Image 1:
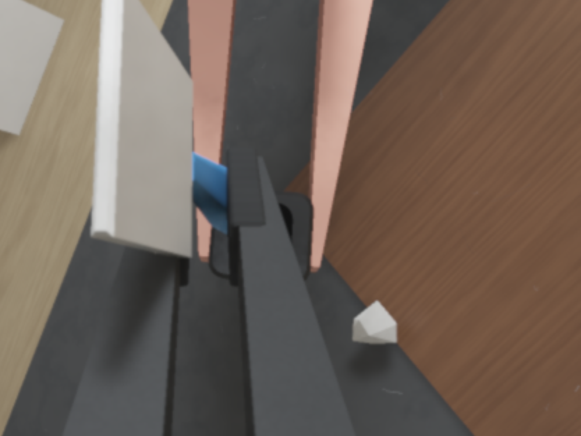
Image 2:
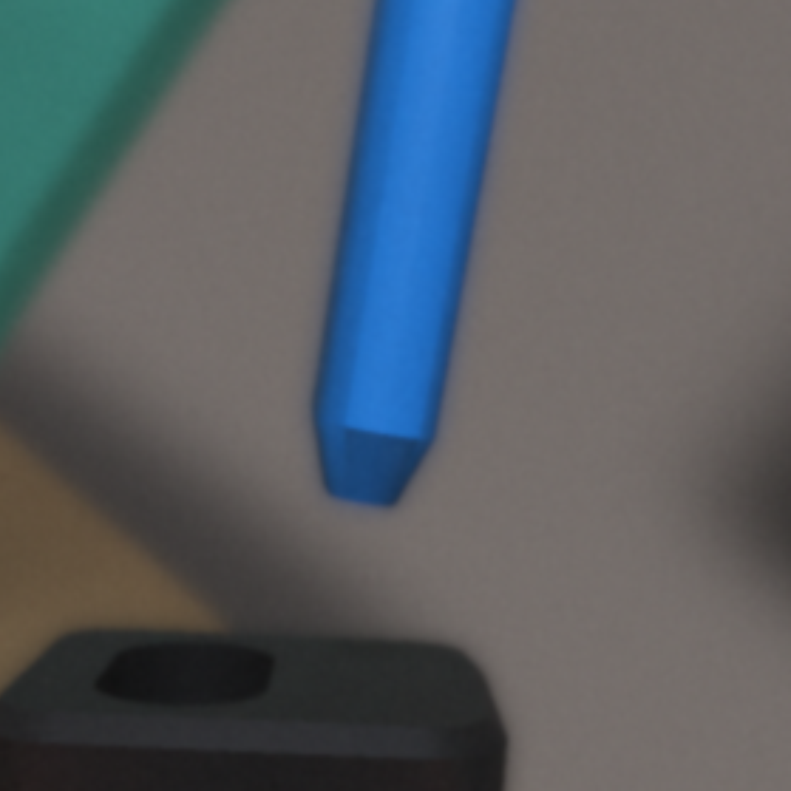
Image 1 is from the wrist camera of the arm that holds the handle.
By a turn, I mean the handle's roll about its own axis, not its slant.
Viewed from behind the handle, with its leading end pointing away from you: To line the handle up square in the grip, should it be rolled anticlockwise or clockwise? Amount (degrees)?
0°

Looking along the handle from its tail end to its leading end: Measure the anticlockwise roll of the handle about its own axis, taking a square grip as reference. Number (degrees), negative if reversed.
0
